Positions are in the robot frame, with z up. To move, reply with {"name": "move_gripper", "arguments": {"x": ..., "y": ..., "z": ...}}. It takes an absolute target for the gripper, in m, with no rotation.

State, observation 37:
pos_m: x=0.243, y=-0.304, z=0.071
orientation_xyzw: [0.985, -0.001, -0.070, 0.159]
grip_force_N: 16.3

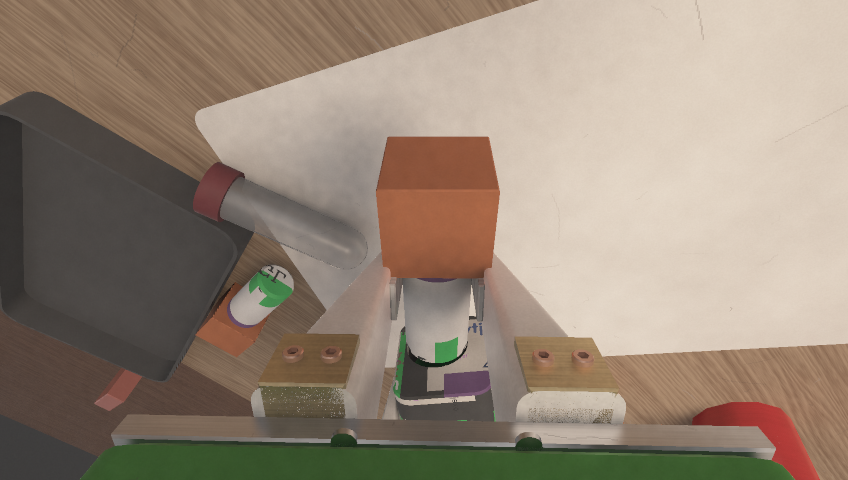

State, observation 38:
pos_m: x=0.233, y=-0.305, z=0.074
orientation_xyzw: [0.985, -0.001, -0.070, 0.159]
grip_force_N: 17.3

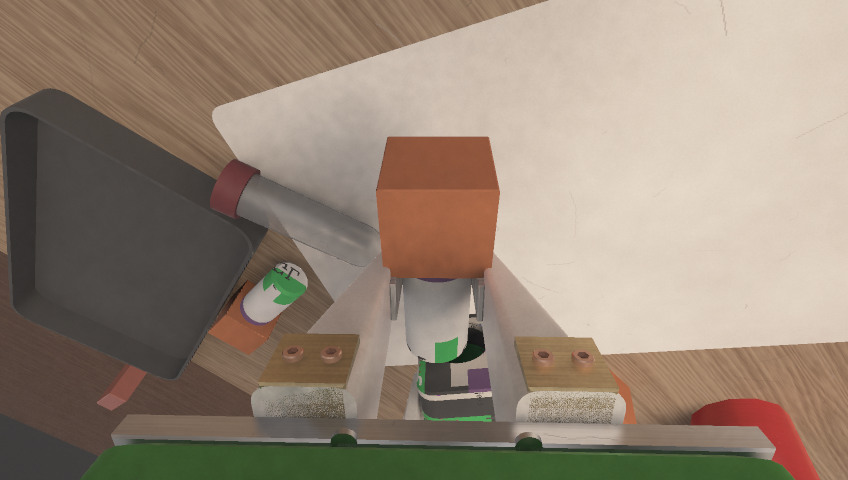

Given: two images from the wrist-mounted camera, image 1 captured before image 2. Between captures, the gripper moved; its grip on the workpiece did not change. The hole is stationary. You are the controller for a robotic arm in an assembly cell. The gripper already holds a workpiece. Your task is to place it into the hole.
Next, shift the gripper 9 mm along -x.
{"name": "move_gripper", "arguments": {"x": 0.224, "y": -0.305, "z": 0.074}}
